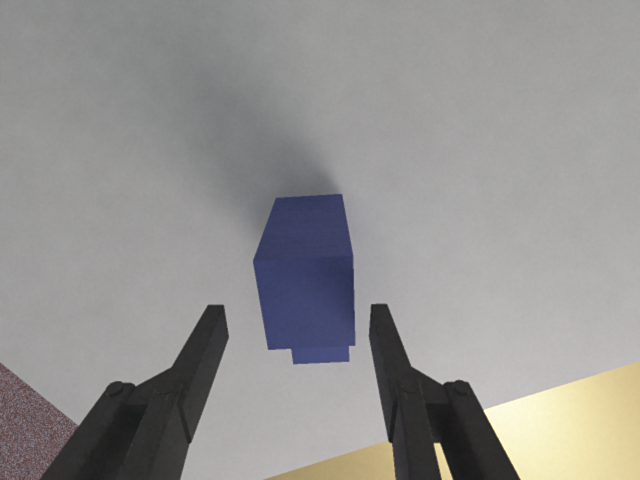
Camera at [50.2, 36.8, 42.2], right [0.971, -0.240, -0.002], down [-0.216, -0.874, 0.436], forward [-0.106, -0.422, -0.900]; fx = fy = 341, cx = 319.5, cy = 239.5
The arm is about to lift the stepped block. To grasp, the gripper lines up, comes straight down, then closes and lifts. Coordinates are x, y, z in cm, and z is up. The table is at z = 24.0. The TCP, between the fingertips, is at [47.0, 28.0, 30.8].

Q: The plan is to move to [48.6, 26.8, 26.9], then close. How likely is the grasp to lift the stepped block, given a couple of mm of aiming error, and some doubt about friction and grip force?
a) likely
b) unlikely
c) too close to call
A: c

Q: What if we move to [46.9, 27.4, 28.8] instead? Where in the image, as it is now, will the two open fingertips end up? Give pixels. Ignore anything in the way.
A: [239, 305] and [364, 304]

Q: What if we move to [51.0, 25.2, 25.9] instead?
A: [329, 289] and [434, 289]

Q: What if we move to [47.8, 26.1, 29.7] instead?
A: [261, 332] and [389, 332]

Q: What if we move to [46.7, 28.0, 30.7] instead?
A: [219, 319] and [360, 319]
